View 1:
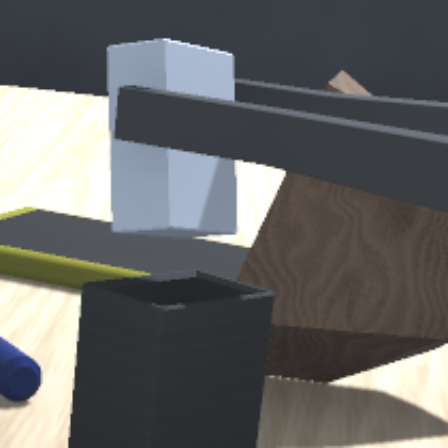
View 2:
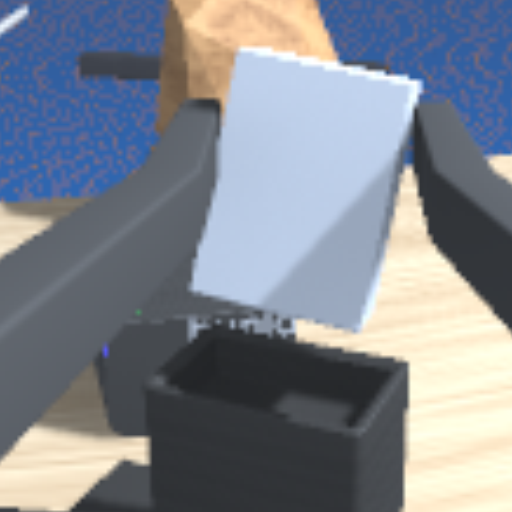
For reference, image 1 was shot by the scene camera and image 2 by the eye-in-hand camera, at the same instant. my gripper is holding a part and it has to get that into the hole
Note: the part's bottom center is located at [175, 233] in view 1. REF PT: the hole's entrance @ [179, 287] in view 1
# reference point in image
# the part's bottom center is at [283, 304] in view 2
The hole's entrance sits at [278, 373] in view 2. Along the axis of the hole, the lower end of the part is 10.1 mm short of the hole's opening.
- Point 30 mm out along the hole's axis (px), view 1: [196, 131]
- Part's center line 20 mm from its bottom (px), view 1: [173, 127]
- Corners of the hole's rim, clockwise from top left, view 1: [95, 284], [196, 271], [262, 291], [161, 304]
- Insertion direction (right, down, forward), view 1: [-0.10, 0.94, 0.33]
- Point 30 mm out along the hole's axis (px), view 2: [277, 177]
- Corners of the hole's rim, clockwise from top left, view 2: [160, 380], [216, 330], [392, 364], [350, 422]
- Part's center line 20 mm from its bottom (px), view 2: [311, 167]
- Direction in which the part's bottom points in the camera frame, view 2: [-0.20, 0.98, -0.03]
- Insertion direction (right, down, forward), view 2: [0.00, 0.98, 0.18]
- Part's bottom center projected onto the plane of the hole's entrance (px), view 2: [283, 366]
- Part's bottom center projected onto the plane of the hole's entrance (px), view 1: [170, 285]

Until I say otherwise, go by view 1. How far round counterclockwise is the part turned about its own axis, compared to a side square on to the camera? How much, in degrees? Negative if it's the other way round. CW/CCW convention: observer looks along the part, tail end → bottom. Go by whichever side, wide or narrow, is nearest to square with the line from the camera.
-33

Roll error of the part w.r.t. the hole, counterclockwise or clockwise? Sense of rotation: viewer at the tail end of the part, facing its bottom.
Counterclockwise

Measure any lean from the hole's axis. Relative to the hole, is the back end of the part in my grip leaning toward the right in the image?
No

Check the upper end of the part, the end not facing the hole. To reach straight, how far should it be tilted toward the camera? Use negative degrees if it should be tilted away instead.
15°

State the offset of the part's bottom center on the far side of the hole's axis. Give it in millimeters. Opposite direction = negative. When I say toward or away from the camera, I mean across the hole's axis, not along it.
+1

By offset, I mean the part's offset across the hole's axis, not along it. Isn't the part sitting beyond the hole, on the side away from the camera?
Yes

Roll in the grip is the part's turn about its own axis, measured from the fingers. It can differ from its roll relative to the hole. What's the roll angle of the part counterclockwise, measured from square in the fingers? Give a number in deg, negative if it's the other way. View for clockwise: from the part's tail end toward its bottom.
-11
